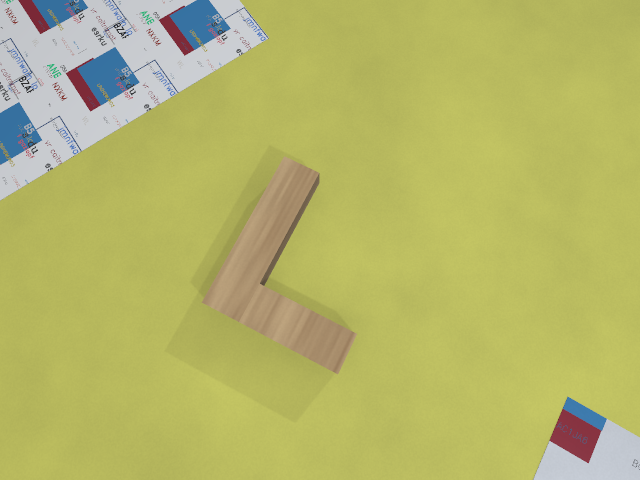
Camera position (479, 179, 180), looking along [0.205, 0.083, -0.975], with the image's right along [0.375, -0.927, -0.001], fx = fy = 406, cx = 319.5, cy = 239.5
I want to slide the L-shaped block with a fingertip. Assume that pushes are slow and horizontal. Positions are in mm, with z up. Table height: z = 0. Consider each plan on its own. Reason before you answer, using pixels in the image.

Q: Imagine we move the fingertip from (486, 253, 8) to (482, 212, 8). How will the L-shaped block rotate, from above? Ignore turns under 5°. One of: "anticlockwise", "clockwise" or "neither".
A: Center of mass: (277, 271)
Path: (167, 252) to (251, 295)
Looking along the push, its line passes 14 mm right of the center of mass.
Pushing on the right turns it counterclockwise.
Answer: anticlockwise

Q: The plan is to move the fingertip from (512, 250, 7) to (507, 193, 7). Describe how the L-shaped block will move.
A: Center of mass: (277, 271)
Path: (201, 201) to (314, 258)
Looking along the push, its line passes 12 mm left of the center of mass.
Pushing on the left turns it clockwise.
Answer: It slides, and turns clockwise by about 30° (seen from above).

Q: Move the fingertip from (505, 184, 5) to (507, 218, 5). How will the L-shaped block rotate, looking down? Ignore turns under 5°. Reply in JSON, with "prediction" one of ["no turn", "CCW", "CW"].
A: Center of mass: (277, 271)
Path: (331, 272) to (263, 238)
Looking along the push, its line passes 10 mm right of the center of mass.
Pushing on the right turns it counterclockwise.
Answer: {"prediction": "CCW"}
